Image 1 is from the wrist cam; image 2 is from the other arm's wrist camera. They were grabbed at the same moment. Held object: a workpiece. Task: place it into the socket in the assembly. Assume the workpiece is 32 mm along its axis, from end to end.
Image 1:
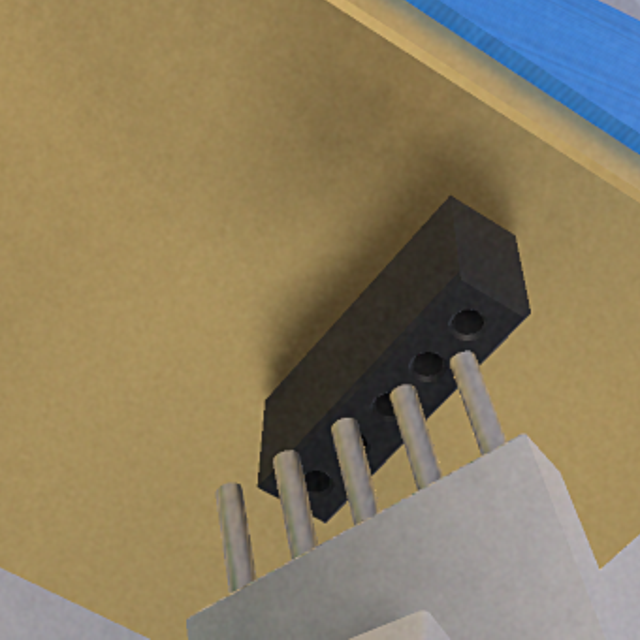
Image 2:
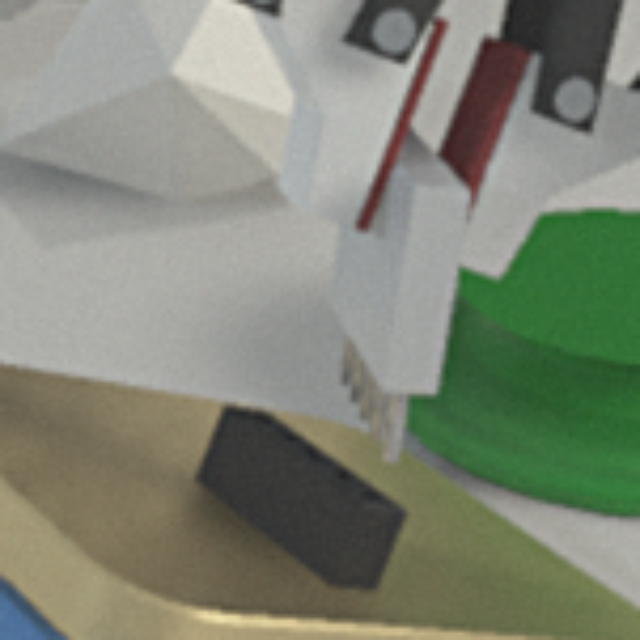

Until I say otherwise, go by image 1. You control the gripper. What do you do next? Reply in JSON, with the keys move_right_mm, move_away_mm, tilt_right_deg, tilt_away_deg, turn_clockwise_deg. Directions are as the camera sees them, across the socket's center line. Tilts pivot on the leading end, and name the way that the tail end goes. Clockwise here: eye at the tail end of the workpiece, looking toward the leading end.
{"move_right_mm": 3.5, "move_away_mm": 3.7, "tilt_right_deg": -13, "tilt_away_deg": -10, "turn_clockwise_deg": -24}
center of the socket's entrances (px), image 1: (389, 407)
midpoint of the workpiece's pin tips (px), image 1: (344, 426)
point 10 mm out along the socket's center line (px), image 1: (393, 513)
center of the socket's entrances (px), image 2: (313, 454)
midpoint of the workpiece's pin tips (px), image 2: (367, 418)
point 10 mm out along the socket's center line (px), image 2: (345, 374)
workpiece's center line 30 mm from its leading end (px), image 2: (407, 170)
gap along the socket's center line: 5.5 mm
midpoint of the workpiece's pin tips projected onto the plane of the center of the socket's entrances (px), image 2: (349, 462)
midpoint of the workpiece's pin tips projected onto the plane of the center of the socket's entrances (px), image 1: (345, 371)
